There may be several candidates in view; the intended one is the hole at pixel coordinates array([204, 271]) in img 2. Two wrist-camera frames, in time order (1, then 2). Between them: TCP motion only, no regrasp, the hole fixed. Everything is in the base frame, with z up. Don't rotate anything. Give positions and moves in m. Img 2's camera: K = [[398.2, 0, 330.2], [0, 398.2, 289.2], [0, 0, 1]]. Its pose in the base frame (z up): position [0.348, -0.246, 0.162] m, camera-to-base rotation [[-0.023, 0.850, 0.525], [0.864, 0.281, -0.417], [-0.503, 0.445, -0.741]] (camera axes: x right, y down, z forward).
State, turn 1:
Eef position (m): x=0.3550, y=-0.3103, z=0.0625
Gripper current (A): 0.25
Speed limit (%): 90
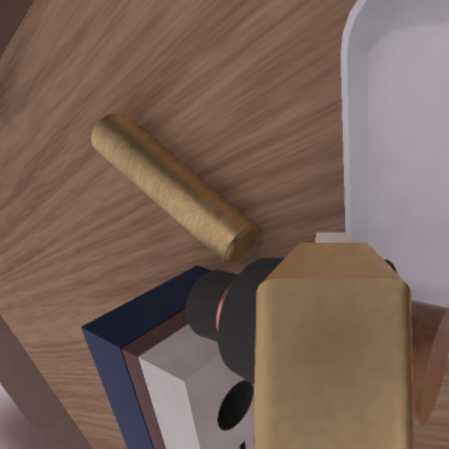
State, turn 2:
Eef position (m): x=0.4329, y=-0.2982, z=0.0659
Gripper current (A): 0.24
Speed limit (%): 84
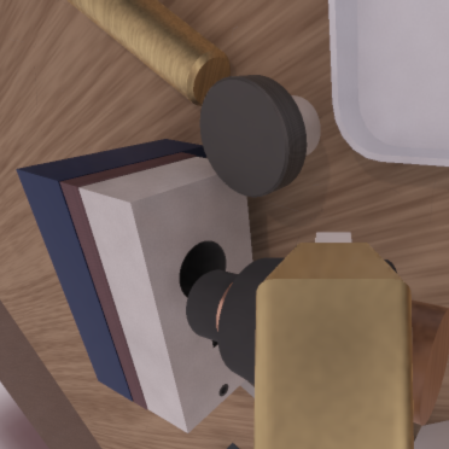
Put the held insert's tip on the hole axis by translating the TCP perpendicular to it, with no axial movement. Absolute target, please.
x=0.4338, y=-0.2982, z=0.0474
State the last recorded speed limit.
84%
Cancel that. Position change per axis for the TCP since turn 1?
x=0.0779, y=0.0121, z=0.0034
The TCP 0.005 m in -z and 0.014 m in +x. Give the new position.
x=0.4469, y=-0.2982, z=0.0609
